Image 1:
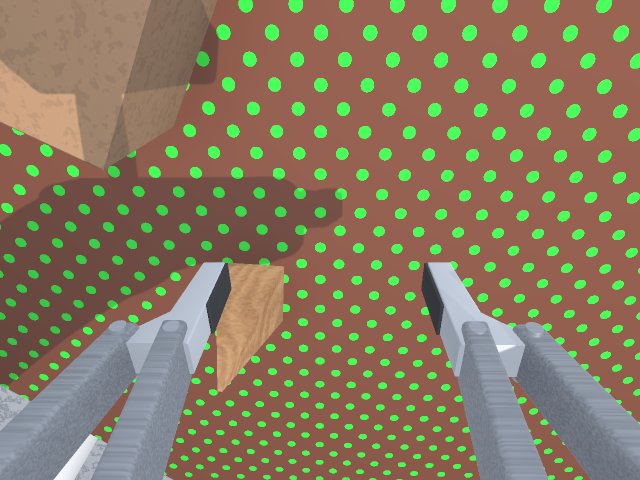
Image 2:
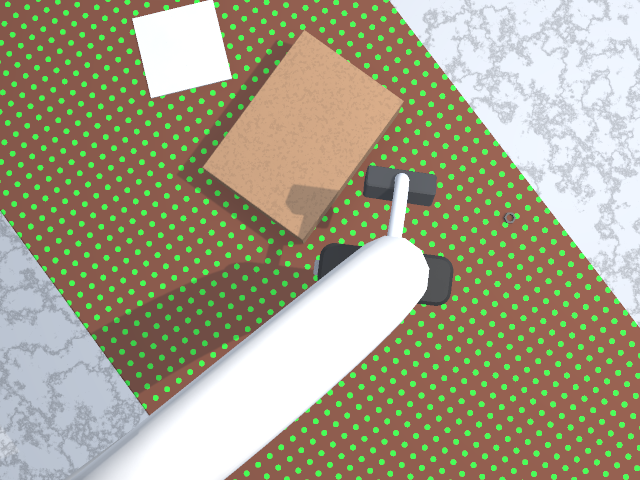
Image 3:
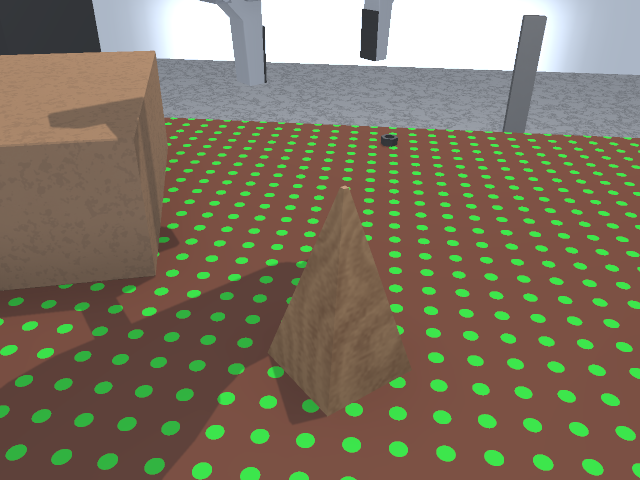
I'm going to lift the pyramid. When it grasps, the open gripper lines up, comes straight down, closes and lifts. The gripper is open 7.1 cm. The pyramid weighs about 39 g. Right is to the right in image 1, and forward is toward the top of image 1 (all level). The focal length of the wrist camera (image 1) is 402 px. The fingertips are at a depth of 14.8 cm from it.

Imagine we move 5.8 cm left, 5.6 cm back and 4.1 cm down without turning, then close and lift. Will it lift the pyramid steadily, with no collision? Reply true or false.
false

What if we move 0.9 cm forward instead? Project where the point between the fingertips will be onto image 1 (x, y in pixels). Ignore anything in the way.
[325, 254]

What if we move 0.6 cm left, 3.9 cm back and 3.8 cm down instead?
[314, 299]

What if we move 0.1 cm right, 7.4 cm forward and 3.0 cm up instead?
[329, 64]

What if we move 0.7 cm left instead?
[306, 275]
